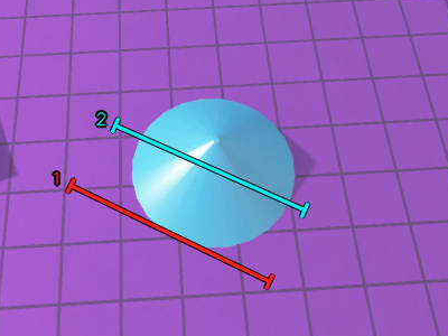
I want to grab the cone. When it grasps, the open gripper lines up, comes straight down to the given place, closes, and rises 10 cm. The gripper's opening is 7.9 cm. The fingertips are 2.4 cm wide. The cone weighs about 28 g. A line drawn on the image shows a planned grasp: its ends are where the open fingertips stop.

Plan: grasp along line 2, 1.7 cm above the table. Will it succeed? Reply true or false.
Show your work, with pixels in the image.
Open fingertips: [115, 125] and [304, 210]
Way in: clear.
The fingers overlap it by 0.9 cm from their tips.
They meet a corner or a slope.
That's too steep for friction to hold.
Answer: false
